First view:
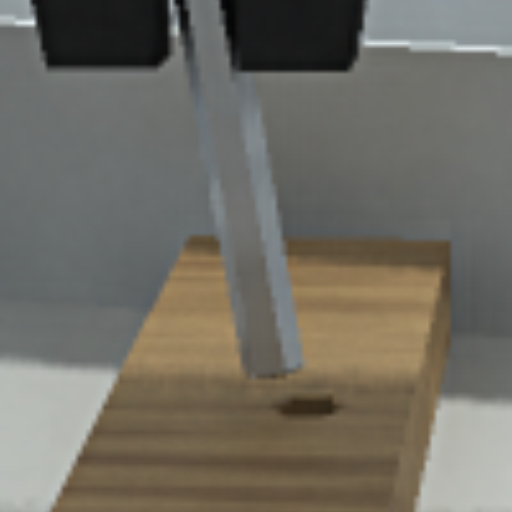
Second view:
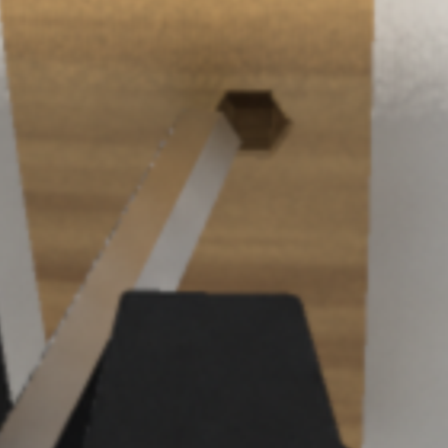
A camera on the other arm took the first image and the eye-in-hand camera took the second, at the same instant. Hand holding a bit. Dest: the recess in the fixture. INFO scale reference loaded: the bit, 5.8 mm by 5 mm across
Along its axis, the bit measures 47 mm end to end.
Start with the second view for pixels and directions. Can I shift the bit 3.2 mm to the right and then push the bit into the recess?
No. Tilt the bit's tail end 9.0° to the right and 2.3° away from the viewer, pivoting on its leading end. Then make that move, and push it straight in.
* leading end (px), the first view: (274,372)
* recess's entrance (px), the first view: (308,405)
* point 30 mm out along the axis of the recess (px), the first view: (297,75)
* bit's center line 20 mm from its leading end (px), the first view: (235,153)
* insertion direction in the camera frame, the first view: [0.00, 0.87, 0.49]
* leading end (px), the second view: (204,136)
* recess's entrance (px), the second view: (248,124)
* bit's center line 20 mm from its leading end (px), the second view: (128,287)
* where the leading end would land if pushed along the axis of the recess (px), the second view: (208,116)
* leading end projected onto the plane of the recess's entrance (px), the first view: (275,402)

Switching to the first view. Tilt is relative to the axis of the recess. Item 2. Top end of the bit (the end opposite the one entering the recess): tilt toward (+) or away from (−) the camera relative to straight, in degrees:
-4.6°

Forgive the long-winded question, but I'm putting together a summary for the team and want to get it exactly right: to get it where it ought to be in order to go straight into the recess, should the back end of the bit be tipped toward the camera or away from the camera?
Toward
